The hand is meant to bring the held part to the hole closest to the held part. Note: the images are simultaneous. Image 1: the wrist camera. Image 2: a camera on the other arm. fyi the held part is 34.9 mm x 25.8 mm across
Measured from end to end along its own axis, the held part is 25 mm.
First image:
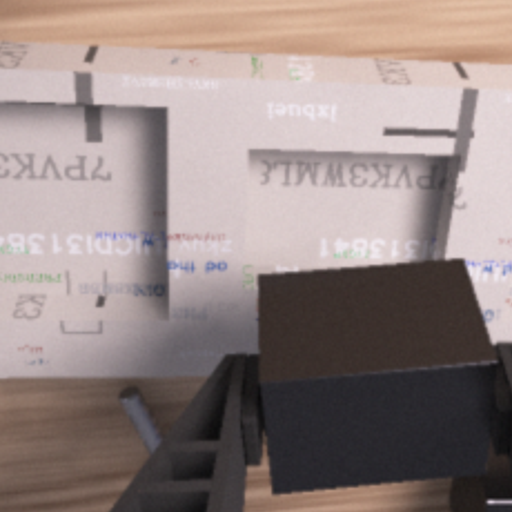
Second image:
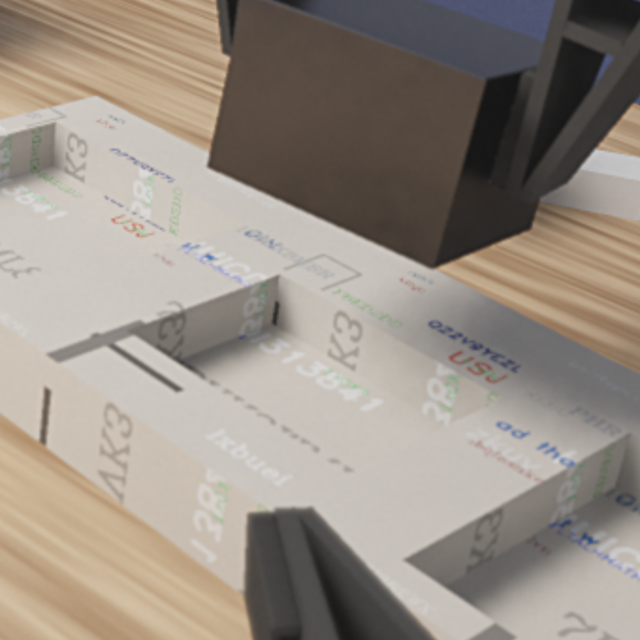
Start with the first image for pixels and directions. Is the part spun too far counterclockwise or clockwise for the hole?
Counterclockwise
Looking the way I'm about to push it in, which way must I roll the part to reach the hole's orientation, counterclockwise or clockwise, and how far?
Clockwise, 7°.
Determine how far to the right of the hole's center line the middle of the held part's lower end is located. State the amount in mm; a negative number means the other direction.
-1.4
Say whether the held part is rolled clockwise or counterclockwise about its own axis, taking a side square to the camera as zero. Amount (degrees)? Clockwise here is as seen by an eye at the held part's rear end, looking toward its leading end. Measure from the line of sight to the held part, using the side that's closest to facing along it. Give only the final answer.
clockwise, 6 degrees
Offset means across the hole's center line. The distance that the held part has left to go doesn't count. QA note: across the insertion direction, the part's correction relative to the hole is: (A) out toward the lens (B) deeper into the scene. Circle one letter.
A
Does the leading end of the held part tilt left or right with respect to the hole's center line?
right
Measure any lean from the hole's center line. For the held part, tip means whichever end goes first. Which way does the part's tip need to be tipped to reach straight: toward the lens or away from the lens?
Away from the lens, by 6°.
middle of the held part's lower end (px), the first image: (362, 322)
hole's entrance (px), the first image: (349, 223)
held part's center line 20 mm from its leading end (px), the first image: (376, 409)
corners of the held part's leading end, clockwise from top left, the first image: (257, 273), (463, 257), (457, 365), (268, 382)
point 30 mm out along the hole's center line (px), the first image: (369, 315)
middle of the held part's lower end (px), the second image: (367, 199)
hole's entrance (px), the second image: (310, 363)
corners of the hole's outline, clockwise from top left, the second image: (125, 330), (279, 273), (502, 398), (348, 474)
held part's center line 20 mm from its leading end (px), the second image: (404, 56)
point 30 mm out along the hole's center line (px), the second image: (345, 163)
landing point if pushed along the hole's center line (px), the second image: (339, 349)
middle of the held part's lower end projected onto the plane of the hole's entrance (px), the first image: (348, 251)
